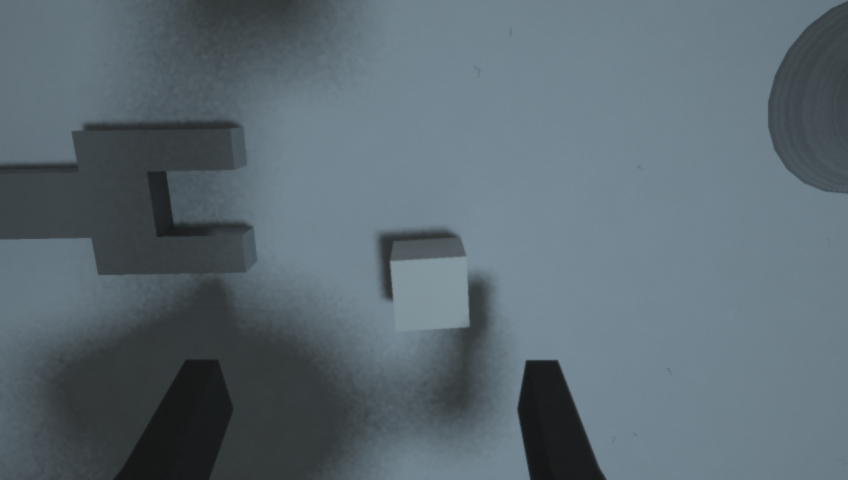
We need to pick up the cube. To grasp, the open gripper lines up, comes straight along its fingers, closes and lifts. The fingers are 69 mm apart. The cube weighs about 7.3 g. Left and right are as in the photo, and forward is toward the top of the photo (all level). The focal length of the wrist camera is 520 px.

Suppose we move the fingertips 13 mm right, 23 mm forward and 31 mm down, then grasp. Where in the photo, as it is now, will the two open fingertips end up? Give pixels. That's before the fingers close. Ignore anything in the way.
(304, 252) and (551, 253)

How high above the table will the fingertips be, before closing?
11 mm

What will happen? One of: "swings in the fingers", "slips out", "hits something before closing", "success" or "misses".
success

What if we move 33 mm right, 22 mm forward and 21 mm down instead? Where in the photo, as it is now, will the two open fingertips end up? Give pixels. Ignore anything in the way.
(371, 268) and (634, 269)
